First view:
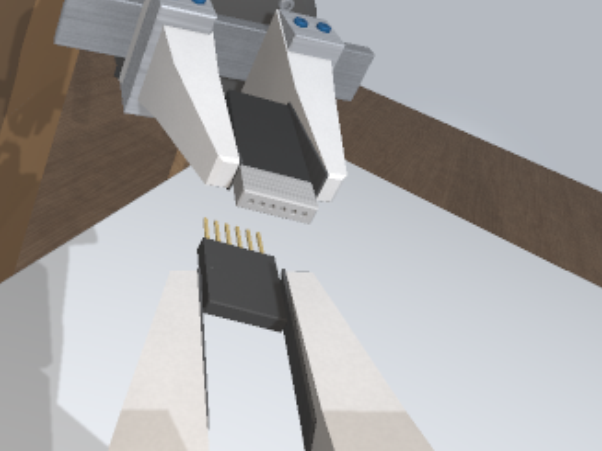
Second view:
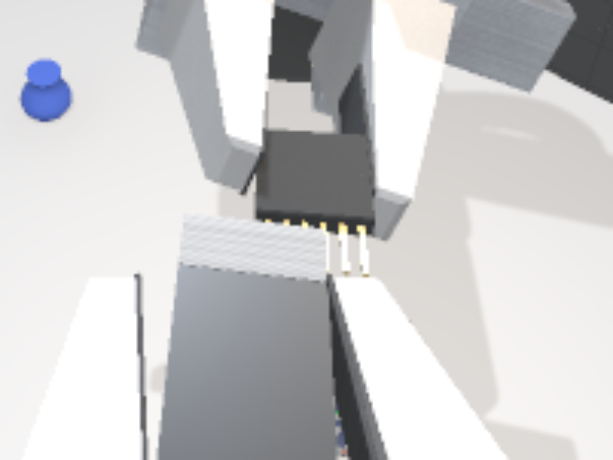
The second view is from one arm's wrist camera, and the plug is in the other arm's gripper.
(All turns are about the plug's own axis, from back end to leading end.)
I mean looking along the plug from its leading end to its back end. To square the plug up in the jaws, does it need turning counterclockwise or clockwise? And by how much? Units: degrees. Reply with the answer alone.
clockwise, 19°
